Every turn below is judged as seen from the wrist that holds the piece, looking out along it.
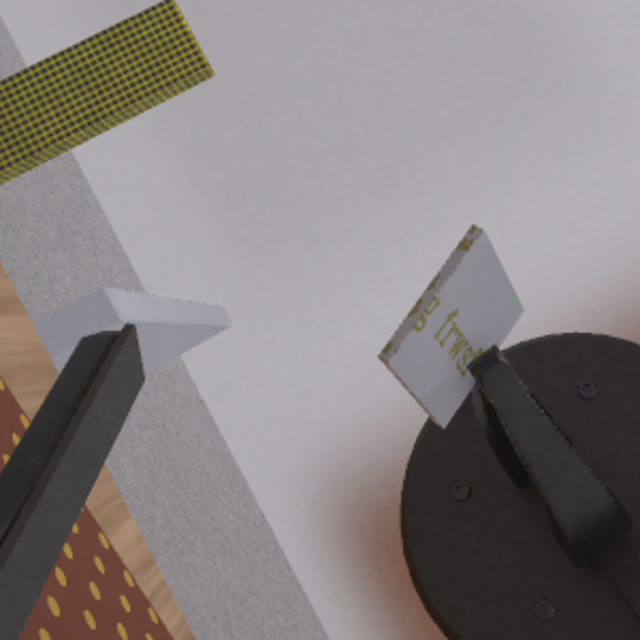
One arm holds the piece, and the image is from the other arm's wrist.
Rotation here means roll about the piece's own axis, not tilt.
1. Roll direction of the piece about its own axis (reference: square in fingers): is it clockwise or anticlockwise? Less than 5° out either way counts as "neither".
clockwise
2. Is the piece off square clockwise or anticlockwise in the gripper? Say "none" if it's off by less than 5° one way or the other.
clockwise
